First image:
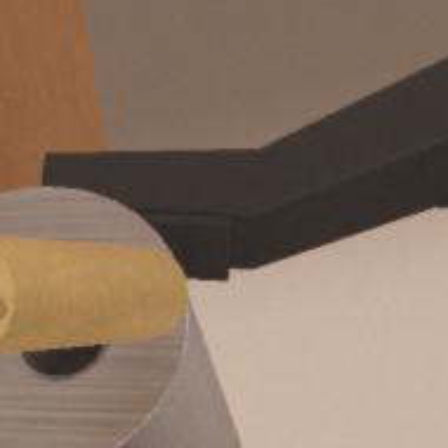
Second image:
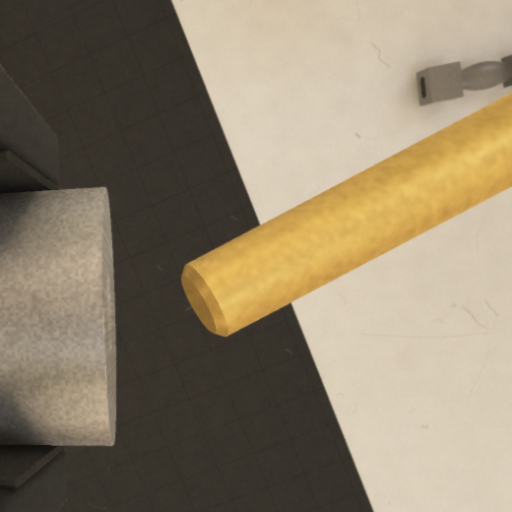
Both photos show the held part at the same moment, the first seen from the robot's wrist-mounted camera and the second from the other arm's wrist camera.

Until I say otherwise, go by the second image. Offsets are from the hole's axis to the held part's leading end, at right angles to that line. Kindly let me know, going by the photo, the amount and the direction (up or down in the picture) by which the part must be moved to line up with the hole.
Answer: Down, 1 mm
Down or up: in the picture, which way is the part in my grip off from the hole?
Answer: up
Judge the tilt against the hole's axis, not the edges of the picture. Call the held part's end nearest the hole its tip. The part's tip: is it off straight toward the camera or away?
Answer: Toward, by 8°.
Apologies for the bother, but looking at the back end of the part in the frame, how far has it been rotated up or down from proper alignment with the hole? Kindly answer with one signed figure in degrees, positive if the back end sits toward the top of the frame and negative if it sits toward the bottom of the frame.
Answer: +26°
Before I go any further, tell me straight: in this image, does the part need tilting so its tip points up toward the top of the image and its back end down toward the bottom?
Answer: Yes
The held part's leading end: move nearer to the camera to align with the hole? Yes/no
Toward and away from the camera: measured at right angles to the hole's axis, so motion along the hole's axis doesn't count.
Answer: No
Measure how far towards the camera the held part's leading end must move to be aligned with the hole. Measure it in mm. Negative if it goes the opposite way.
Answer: -13
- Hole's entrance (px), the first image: [59, 331]
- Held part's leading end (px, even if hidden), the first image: [145, 292]
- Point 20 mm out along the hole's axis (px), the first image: [17, 254]
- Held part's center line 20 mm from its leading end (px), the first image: [81, 293]
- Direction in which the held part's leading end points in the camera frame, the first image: [0.47, 0.01, 0.88]
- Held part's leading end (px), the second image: [198, 304]
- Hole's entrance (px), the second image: [109, 312]
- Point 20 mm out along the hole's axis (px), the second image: [249, 308]
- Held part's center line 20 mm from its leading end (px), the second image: [340, 229]
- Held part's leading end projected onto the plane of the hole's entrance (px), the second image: [105, 306]
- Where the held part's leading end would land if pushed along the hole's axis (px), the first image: [163, 337]
